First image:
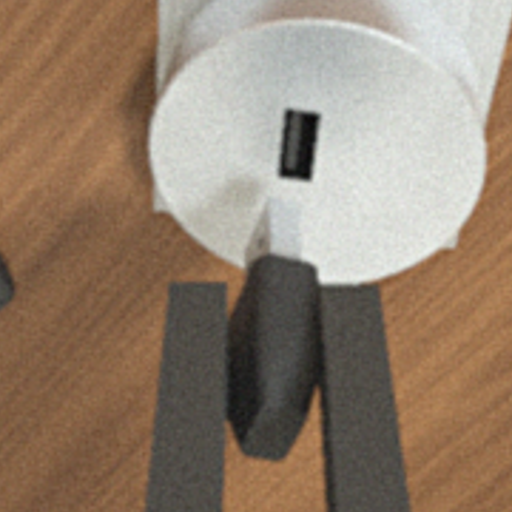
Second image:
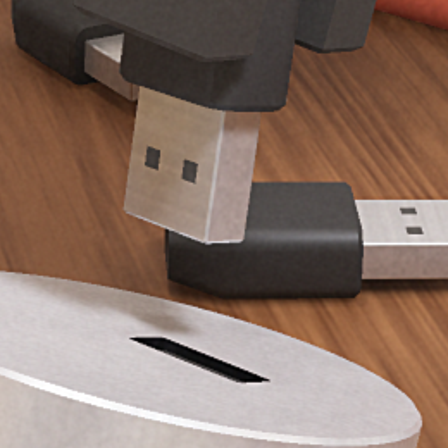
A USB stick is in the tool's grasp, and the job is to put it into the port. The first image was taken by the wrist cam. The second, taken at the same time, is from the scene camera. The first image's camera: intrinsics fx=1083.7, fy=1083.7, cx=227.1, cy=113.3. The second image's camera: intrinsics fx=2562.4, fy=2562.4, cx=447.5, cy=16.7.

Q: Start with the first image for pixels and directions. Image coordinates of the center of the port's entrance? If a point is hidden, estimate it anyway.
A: (298, 146)

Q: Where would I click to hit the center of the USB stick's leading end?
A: (271, 227)

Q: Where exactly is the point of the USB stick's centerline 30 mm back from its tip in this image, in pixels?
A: (273, 412)

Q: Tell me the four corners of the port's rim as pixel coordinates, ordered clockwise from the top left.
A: (284, 107), (321, 112), (312, 182), (276, 178)

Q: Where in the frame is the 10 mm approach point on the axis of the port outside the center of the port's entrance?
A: (293, 191)

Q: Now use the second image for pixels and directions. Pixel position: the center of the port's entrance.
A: (199, 359)

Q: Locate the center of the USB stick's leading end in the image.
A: (182, 227)

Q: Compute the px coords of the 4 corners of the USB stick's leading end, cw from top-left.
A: (121, 211), (160, 210), (244, 242), (205, 244)

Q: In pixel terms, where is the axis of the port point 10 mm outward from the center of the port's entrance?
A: (227, 248)

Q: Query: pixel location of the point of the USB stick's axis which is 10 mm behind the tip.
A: (197, 116)

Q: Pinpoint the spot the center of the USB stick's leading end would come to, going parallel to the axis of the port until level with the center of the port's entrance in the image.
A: (155, 334)

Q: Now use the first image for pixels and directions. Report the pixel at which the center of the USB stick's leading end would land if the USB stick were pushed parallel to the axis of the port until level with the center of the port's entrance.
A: (277, 182)

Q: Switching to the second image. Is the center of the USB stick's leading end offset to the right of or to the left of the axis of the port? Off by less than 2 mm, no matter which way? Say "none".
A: Left

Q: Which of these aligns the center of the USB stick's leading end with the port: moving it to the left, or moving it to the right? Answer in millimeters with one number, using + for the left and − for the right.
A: -4.3

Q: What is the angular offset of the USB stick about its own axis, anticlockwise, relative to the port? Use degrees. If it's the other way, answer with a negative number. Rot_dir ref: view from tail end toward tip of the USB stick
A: -12.8

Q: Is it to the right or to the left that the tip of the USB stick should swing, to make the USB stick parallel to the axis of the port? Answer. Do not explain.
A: Left

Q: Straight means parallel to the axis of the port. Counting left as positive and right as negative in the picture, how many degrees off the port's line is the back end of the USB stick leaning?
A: 6.3°

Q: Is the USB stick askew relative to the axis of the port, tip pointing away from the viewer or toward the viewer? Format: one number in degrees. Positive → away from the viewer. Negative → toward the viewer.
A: 3.0

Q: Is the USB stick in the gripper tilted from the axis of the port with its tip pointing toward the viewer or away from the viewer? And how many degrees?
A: Away, 3.0 degrees

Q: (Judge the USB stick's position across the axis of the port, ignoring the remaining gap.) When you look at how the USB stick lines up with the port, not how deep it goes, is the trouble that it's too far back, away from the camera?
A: Yes

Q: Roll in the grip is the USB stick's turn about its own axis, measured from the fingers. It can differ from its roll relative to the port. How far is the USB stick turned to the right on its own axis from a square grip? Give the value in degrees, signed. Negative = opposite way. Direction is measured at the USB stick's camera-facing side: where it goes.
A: -16.5
